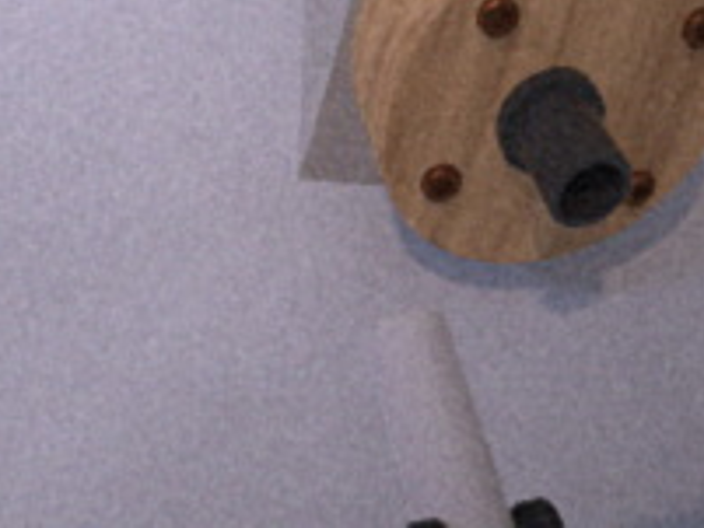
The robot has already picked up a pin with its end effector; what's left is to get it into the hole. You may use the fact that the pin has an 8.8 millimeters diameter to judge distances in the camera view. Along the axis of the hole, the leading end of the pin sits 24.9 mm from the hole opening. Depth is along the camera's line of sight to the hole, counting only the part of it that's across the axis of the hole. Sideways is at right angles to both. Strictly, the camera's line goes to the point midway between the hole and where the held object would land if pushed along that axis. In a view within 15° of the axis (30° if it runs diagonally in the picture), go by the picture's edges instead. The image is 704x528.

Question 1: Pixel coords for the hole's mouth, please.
(591, 192)
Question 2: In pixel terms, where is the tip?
(403, 327)
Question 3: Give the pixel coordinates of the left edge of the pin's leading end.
(374, 340)
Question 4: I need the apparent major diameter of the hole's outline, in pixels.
72
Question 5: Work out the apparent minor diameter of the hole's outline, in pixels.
48
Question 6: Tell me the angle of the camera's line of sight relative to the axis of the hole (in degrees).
44
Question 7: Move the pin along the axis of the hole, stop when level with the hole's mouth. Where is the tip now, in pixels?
(366, 192)
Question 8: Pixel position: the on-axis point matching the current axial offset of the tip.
(659, 316)
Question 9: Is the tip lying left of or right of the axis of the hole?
Left
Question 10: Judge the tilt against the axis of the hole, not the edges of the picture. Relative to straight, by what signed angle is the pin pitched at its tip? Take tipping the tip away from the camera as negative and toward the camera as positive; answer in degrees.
+12°
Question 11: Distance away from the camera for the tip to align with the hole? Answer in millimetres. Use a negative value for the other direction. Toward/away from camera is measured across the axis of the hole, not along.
19
